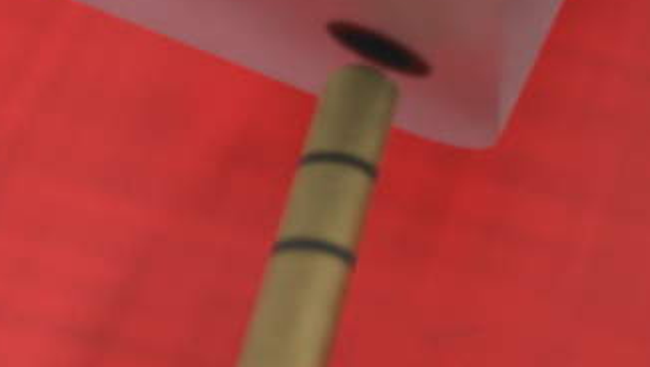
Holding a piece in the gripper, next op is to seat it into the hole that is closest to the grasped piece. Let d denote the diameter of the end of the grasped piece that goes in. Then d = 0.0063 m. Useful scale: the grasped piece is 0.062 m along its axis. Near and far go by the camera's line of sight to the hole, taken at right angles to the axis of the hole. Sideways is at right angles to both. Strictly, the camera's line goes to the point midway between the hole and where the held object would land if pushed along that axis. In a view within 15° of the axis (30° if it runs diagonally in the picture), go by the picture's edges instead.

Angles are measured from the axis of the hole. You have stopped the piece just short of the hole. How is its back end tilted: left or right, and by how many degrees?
Right, 11°
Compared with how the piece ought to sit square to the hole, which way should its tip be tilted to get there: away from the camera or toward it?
Toward it
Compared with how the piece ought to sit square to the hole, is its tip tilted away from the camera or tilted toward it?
Away from the camera
